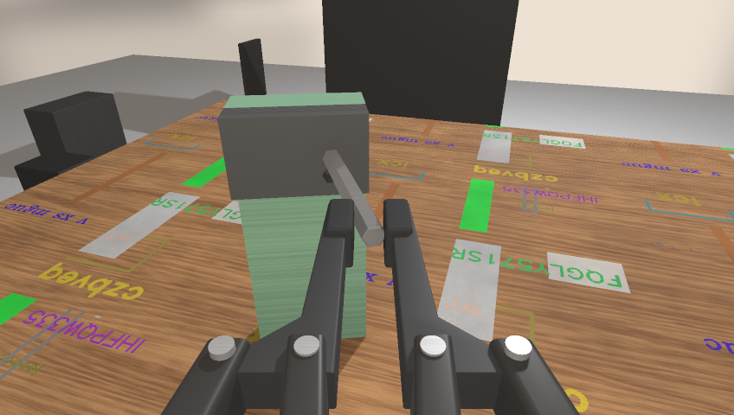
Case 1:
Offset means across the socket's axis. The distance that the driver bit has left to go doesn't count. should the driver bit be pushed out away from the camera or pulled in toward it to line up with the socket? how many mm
pushed out away from the camera, 8.1 mm
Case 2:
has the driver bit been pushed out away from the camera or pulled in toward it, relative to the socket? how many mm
pulled in toward the camera, 8.1 mm
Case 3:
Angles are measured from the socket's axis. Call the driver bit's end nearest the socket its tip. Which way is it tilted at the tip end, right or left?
left
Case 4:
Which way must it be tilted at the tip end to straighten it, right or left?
right
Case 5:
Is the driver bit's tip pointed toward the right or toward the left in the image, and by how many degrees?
Toward the left, 9°
